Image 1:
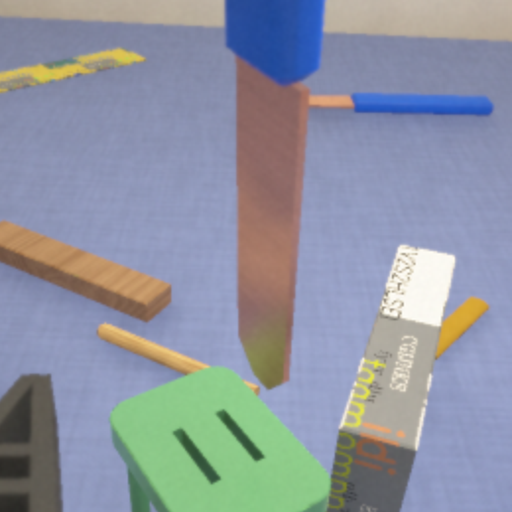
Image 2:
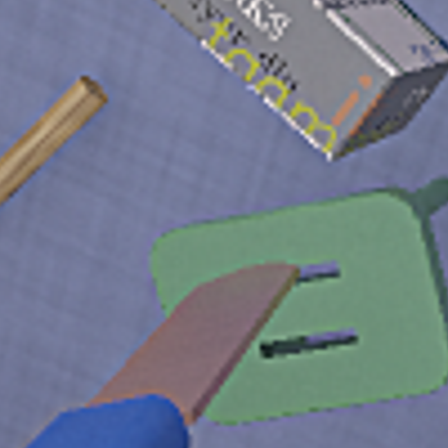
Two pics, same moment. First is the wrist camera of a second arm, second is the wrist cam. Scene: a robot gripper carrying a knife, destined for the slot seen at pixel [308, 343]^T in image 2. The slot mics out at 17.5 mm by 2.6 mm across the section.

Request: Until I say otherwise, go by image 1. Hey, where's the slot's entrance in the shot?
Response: (195, 454)
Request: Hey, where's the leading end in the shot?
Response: (261, 381)
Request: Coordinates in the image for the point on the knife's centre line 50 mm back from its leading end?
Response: (267, 188)
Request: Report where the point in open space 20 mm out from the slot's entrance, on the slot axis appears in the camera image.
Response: (195, 389)
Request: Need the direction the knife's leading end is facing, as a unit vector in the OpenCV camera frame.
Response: [-0.01, 0.71, 0.71]
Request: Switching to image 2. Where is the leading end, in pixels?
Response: (259, 266)
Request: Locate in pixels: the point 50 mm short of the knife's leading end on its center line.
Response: (174, 371)
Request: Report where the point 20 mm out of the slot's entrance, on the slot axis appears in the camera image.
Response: (270, 372)
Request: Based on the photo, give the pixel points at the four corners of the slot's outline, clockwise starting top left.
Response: (258, 343), (354, 327), (358, 342), (263, 358)
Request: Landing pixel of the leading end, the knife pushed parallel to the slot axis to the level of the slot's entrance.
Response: (289, 249)
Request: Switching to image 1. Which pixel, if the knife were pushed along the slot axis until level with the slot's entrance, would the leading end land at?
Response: (258, 430)
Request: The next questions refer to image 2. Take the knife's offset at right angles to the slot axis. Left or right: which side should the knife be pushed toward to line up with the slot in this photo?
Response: right
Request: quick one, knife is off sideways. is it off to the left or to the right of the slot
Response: to the left
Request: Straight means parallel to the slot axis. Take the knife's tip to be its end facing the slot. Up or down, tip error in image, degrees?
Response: Up 5°
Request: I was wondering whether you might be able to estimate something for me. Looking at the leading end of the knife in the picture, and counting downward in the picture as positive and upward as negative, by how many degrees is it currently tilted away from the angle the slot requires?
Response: -5°
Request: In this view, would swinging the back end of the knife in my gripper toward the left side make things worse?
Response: No
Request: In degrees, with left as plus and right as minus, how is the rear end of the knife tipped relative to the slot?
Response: -6°
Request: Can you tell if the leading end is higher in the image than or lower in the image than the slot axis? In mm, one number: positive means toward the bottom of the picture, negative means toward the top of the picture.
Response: -15.9
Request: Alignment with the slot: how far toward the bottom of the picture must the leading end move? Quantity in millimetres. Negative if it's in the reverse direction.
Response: +15.9
